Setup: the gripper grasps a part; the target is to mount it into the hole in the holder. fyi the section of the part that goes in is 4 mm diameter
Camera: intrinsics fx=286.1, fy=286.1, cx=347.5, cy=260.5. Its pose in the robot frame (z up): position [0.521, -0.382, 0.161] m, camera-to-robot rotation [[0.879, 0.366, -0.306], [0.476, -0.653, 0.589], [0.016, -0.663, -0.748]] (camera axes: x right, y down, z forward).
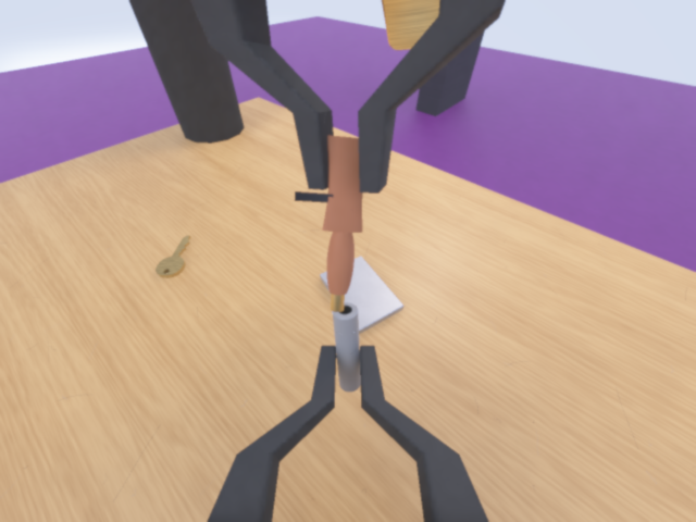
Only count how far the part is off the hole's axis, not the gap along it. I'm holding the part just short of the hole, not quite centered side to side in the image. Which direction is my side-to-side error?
Leftward.
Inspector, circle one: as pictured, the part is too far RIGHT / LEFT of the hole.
Left
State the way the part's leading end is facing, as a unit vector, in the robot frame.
[0.19, -0.49, -0.85]
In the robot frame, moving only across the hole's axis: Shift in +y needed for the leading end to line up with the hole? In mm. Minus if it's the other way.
+5.3
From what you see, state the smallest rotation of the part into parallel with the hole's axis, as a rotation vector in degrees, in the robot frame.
[15, 1, 3]
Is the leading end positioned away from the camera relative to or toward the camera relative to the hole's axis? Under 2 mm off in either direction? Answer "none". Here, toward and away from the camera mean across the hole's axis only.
Toward
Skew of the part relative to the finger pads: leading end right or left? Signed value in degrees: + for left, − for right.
+2
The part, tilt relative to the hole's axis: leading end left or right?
Left
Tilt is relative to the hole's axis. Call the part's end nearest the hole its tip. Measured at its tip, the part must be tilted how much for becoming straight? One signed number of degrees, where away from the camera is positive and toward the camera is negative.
+13°
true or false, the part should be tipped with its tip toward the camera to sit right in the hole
false
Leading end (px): [337, 309]
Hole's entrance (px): [345, 309]
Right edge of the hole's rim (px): [351, 309]
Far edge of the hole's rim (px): [344, 305]
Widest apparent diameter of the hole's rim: 14 px
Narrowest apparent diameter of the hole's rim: 9 px
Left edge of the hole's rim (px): [338, 310]
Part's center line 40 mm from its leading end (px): [347, 170]
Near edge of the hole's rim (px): [345, 314]
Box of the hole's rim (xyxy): [338, 305, 351, 314]
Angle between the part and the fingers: 15°
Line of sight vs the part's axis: 63°
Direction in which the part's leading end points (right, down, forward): [-0.08, 0.95, 0.29]
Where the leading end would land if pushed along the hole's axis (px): [338, 320]
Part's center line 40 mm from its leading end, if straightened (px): [325, 174]
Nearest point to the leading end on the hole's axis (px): [344, 298]
